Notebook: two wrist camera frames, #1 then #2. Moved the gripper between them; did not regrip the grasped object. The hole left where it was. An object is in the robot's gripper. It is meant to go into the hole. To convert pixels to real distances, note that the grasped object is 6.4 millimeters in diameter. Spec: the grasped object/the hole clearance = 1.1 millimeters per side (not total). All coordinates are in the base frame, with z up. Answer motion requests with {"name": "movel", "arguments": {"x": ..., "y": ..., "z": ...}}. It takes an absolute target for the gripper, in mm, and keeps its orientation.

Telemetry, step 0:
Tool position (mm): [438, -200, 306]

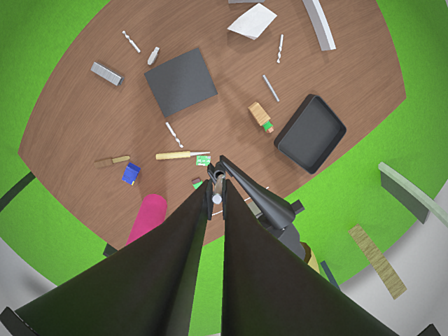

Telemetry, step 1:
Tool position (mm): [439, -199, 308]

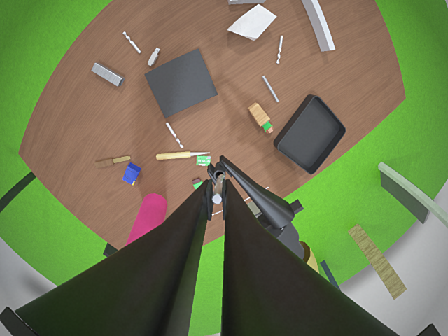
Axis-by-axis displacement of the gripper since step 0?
[1, 1, 2]
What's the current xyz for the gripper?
[439, -199, 308]
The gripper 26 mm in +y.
{"name": "movel", "arguments": {"x": 439, "y": -173, "z": 308}}
